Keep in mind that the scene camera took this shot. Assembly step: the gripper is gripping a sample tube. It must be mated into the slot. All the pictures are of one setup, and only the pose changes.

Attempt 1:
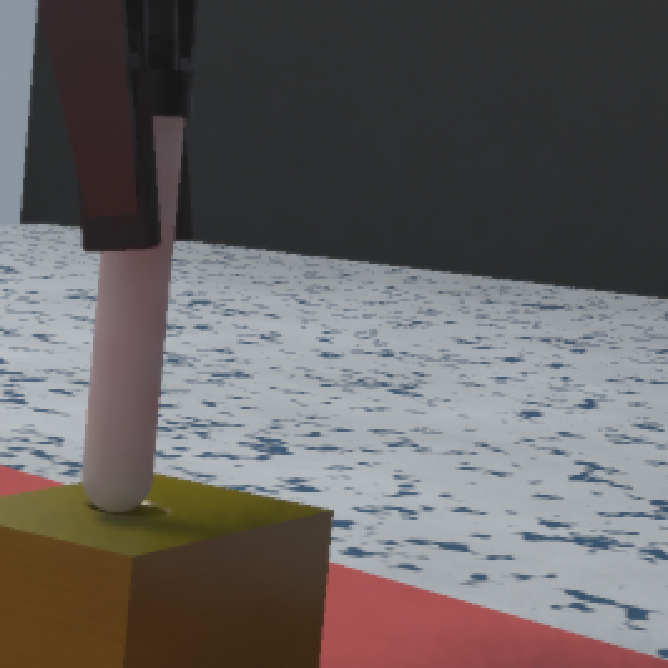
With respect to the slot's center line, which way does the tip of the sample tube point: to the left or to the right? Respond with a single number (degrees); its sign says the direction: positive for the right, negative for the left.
-0.2
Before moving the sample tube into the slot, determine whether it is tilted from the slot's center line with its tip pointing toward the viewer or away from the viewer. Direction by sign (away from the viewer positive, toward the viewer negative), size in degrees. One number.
0.0
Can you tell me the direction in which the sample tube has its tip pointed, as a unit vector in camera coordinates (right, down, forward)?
[-0.09, 0.99, 0.07]

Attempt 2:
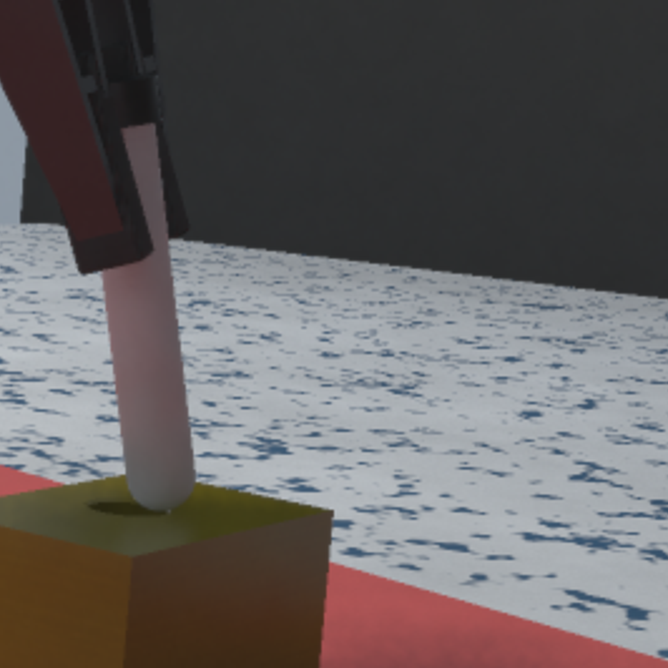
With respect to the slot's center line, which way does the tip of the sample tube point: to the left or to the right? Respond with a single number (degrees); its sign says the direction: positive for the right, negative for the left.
+11.4
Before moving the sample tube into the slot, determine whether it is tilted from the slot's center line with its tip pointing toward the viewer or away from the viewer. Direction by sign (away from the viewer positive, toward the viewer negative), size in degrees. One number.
+4.0
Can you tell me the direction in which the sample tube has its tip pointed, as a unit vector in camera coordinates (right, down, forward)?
[0.11, 0.98, 0.14]

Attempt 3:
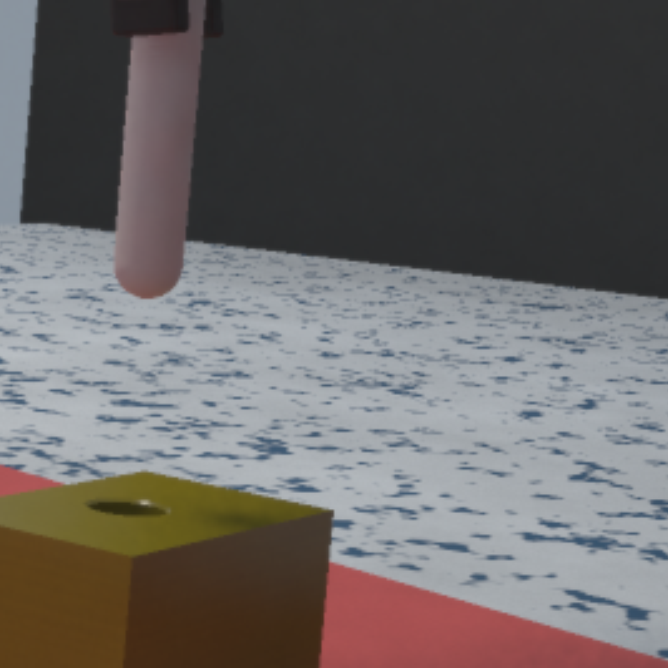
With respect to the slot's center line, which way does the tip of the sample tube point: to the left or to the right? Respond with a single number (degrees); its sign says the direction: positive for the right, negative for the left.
0.0
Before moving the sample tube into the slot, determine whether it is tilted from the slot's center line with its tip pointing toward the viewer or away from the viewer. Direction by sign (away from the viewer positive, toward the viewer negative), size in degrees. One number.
0.0
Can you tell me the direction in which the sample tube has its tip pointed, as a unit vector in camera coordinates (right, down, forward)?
[-0.09, 0.99, 0.07]

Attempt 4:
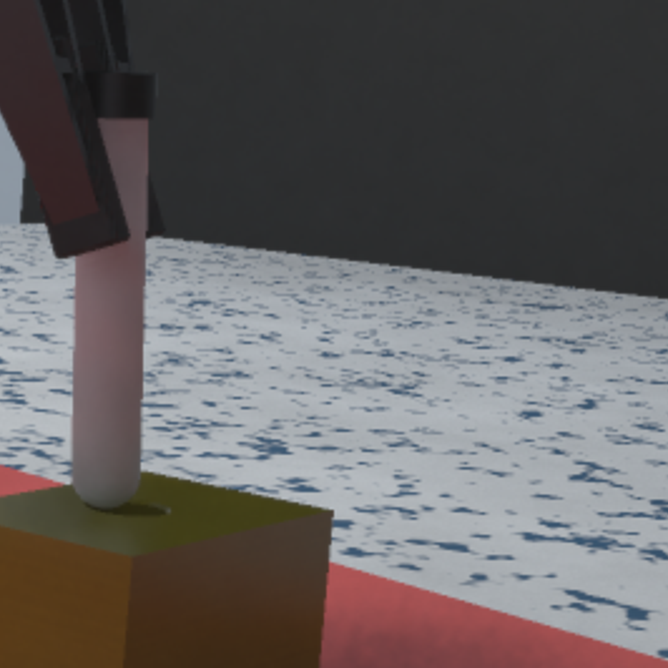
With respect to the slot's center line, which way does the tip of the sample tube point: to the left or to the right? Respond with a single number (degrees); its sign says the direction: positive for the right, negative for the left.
+3.5
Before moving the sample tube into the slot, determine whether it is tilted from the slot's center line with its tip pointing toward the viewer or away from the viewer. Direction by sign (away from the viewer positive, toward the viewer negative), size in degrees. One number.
+1.2
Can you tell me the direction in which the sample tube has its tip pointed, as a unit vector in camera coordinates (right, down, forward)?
[-0.03, 1.00, 0.09]

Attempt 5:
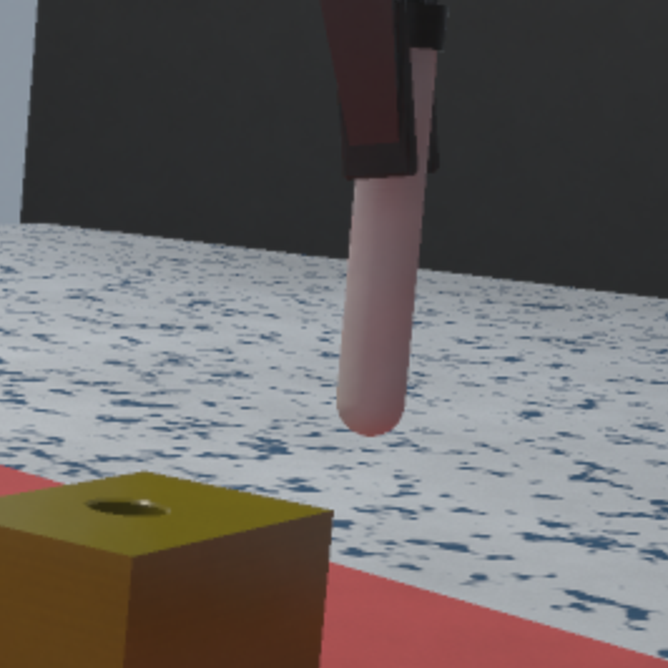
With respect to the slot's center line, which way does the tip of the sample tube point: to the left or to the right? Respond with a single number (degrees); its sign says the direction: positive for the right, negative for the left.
+0.1
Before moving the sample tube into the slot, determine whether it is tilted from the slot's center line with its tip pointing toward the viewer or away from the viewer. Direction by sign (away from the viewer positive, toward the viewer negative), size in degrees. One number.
0.0
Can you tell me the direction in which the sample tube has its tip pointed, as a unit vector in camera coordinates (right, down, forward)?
[-0.08, 0.99, 0.07]

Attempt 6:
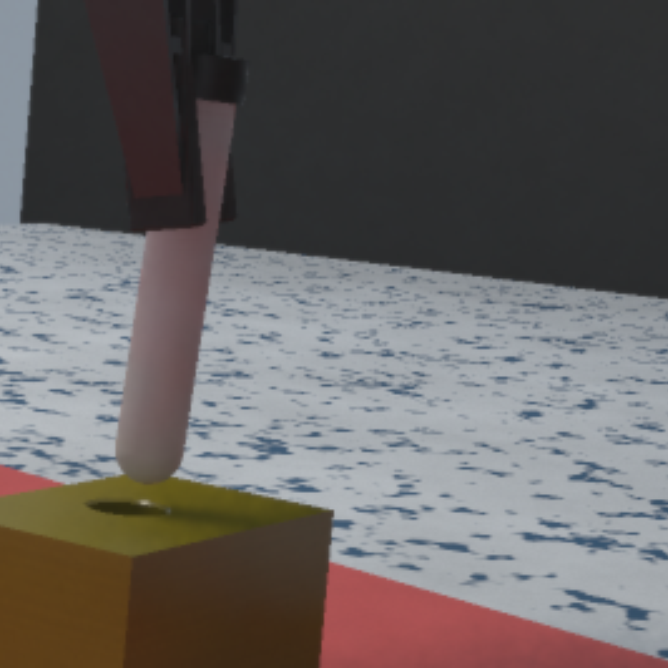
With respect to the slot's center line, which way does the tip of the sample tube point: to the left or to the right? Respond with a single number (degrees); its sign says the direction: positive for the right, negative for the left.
-3.6
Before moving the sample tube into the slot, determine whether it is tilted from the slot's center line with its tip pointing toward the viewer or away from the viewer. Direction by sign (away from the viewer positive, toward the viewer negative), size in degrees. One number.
+0.9
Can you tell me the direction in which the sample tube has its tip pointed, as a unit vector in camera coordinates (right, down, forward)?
[-0.15, 0.99, 0.09]

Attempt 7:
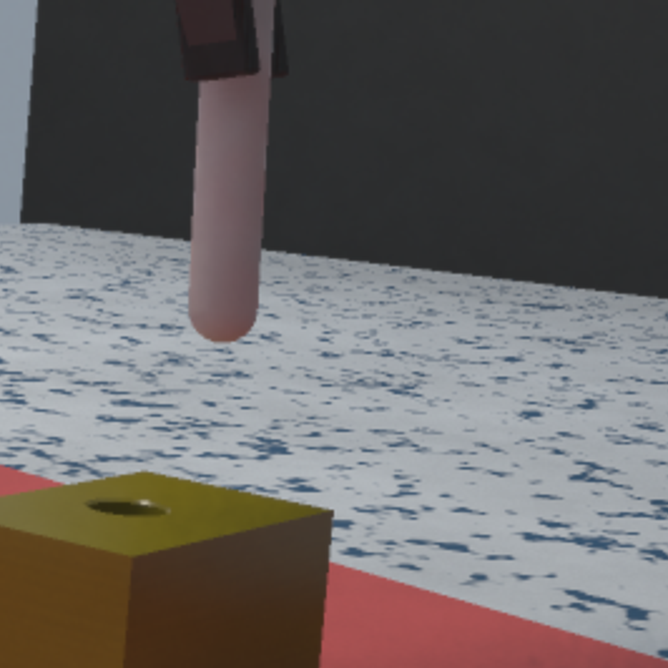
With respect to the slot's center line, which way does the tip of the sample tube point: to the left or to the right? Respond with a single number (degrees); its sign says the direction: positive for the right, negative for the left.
+1.9
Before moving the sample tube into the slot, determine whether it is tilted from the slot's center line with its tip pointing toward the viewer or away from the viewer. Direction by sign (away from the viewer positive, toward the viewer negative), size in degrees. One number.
-2.2
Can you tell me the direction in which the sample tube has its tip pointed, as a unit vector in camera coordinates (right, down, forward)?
[-0.05, 1.00, 0.03]

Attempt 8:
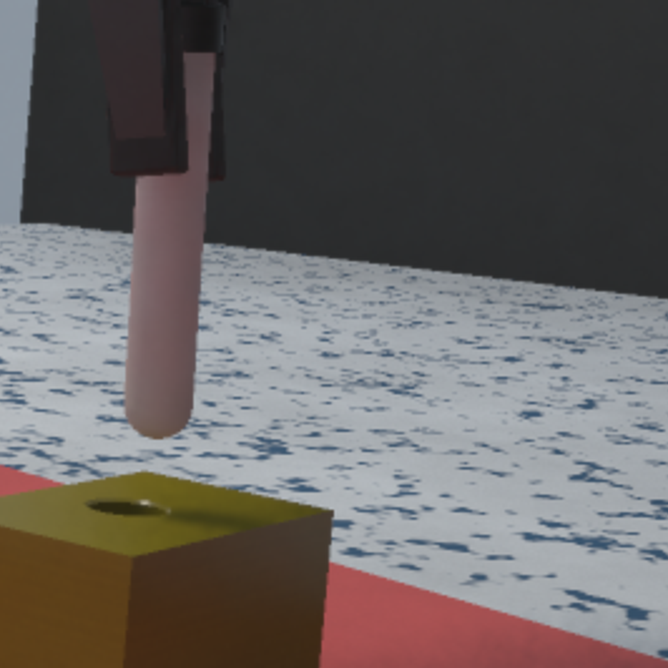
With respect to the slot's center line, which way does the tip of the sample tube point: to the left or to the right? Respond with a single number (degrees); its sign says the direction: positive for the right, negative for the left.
+1.4
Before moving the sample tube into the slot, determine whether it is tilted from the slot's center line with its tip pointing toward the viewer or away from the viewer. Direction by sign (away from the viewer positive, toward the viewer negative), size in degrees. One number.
+4.5
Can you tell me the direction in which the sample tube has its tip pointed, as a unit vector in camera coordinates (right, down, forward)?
[-0.06, 0.99, 0.15]
